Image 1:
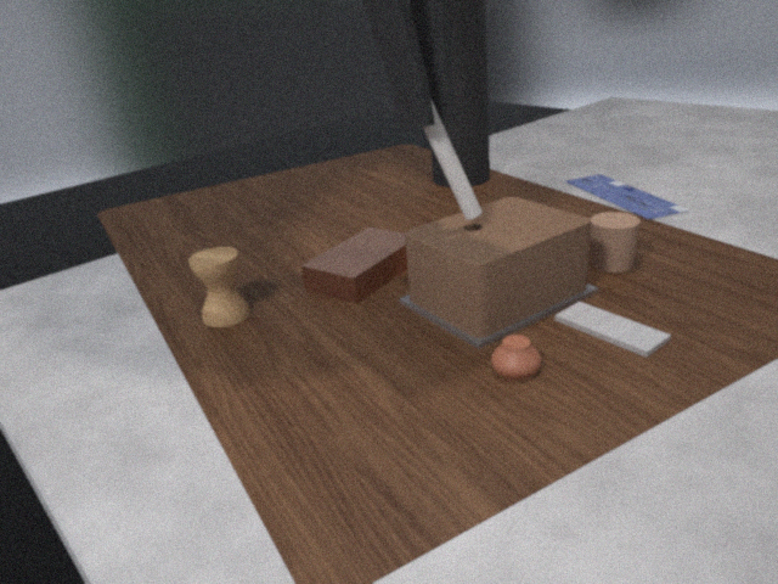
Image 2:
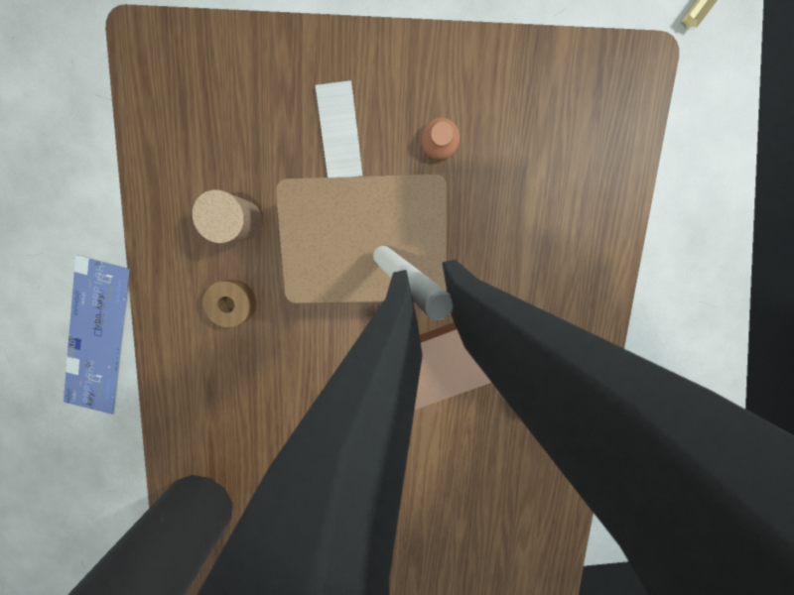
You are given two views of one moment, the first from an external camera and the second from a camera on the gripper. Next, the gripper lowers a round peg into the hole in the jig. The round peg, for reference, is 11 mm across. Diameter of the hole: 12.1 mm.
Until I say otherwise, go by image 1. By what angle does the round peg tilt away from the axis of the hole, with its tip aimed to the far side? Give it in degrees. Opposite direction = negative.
3.5
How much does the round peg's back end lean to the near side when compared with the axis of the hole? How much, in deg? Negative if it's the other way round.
3.5
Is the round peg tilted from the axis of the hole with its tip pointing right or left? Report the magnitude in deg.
21.4° right
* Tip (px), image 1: (474, 215)
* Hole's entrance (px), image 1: (473, 227)
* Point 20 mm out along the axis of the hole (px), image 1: (472, 196)
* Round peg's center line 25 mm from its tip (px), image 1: (457, 180)
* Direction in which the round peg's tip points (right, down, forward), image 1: [0.44, 0.80, 0.42]
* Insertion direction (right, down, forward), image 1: [0.08, 0.89, 0.44]
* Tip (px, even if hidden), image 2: (382, 255)
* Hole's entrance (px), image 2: (383, 256)
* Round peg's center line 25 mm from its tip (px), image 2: (395, 266)
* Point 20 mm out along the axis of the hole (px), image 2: (381, 258)
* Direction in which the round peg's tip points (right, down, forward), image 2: [-0.30, -0.35, 0.89]
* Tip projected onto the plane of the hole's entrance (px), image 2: (383, 254)
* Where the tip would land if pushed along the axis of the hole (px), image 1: (474, 227)
